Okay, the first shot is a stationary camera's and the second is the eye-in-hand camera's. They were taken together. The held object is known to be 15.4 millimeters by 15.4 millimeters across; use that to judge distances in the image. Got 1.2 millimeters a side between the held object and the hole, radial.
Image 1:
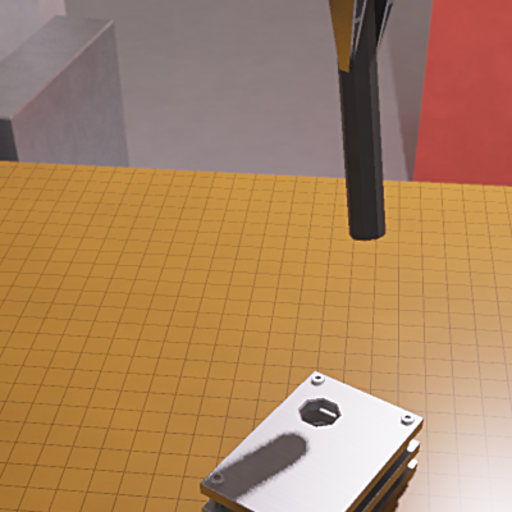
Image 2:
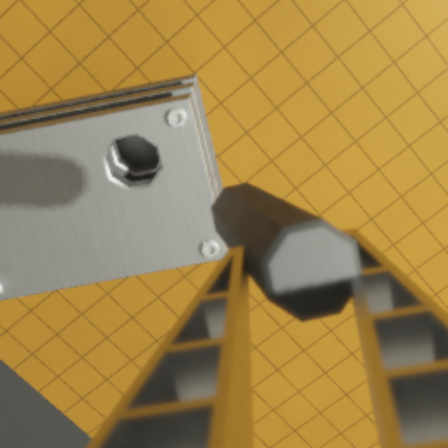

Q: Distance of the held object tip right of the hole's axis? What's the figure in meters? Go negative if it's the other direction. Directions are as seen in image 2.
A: +0.0346

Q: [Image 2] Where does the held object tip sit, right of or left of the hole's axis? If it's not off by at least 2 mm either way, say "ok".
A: Right

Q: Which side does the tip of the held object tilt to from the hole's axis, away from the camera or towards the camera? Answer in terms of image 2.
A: Away

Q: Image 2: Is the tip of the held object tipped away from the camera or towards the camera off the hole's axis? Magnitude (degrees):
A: Away, 18°

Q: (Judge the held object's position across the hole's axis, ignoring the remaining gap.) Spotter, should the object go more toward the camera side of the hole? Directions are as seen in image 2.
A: No

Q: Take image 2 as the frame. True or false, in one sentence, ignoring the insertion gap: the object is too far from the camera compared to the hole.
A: False, it is not too far from the camera.

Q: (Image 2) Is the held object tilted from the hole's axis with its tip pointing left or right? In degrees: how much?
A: Left, 3°

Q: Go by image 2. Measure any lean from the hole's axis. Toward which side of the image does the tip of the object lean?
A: Left

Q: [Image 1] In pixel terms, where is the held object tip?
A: (367, 236)

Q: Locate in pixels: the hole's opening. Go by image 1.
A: (319, 412)

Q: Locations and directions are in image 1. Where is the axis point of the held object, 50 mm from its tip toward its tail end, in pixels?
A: (360, 121)

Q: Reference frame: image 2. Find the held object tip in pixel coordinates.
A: (241, 213)

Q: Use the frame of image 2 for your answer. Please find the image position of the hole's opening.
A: (133, 162)

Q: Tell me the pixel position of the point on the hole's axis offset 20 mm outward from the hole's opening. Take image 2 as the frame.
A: (125, 182)

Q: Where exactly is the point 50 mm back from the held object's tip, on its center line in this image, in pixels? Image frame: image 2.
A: (267, 234)

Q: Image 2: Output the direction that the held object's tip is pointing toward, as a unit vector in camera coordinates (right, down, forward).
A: [-0.17, -0.16, 0.97]

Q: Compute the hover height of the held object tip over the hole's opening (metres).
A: 0.0741 m

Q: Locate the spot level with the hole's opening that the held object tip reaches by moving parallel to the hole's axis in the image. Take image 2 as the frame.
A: (245, 131)

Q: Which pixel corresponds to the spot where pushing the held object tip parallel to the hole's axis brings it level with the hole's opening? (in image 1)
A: (357, 364)
